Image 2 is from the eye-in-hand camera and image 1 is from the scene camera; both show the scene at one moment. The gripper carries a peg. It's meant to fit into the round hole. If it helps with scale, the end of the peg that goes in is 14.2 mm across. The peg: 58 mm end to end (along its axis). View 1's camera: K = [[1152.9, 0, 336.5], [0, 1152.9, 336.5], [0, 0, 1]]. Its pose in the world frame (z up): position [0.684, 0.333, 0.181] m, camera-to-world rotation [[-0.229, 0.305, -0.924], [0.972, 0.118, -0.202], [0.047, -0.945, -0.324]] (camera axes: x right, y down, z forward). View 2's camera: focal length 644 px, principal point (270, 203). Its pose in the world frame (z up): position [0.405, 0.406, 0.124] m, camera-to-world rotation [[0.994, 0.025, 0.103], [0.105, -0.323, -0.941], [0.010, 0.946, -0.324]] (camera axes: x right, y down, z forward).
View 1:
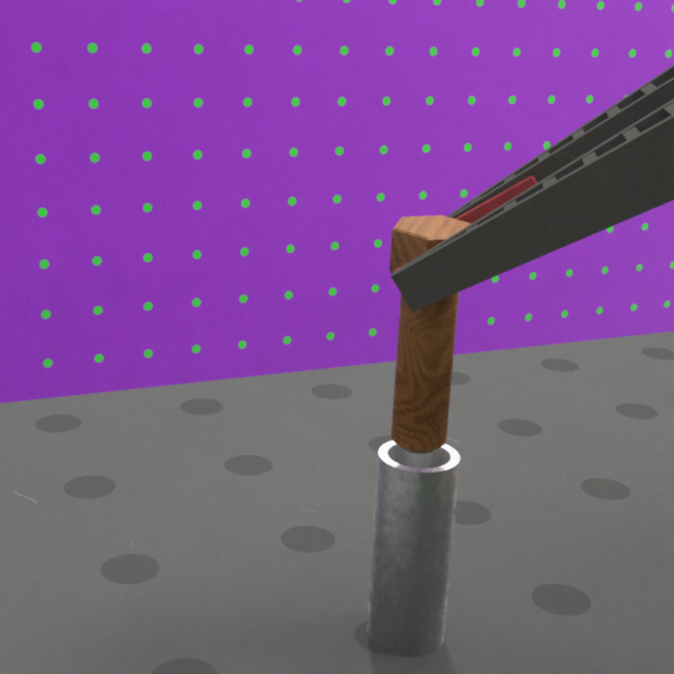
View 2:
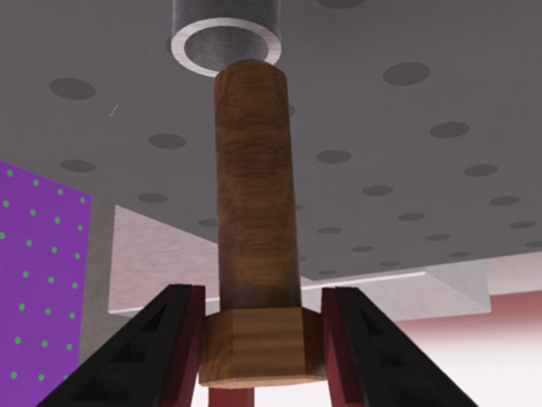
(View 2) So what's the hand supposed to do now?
Tilt the peg's back end 2° left, pivoting on its tip. Shift the peg 4.6 mm left. Then guide it straight in.
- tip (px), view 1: (418, 444)
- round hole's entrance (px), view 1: (419, 454)
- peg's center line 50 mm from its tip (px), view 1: (432, 259)
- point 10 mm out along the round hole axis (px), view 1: (421, 419)
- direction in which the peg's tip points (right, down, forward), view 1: [-0.04, 0.93, 0.36]
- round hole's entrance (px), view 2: (226, 50)
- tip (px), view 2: (250, 73)
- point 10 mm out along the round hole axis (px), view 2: (225, 96)
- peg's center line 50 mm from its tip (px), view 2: (262, 333)
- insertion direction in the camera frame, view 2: [-0.01, -0.95, 0.32]
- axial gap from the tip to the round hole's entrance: 4.9 mm
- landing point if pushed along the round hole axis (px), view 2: (250, 51)
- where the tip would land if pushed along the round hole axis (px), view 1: (416, 461)
